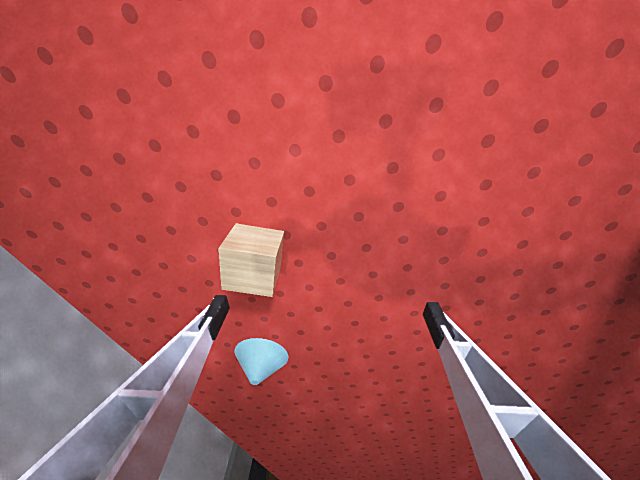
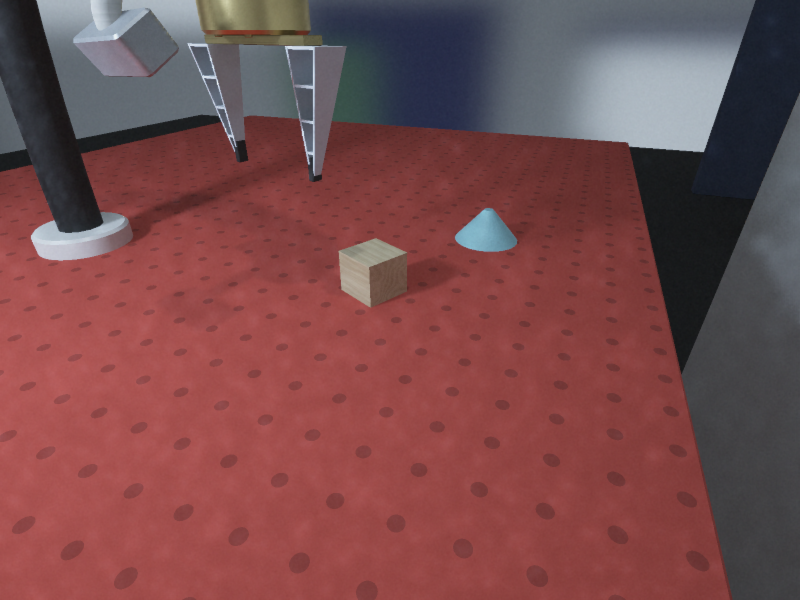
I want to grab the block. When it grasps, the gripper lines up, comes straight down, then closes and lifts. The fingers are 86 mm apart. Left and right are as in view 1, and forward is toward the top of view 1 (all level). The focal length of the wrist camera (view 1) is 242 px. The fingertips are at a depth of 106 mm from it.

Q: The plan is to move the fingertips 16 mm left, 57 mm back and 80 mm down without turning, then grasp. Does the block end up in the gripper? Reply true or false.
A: false

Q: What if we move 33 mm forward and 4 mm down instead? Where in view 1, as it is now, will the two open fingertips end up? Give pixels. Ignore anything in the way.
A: [215, 233] and [440, 239]

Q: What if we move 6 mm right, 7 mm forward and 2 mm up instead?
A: [237, 293] and [445, 300]

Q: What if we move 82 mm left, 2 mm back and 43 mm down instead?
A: [122, 247] and [261, 251]

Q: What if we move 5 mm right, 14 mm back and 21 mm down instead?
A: [256, 292] and [415, 297]

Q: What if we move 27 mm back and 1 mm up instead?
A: [238, 340] and [411, 347]

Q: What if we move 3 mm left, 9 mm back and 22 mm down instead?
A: [241, 282] and [401, 287]

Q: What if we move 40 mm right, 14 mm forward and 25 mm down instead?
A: [320, 245] and [496, 249]

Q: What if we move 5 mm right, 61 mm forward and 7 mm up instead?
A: [191, 168] and [500, 173]
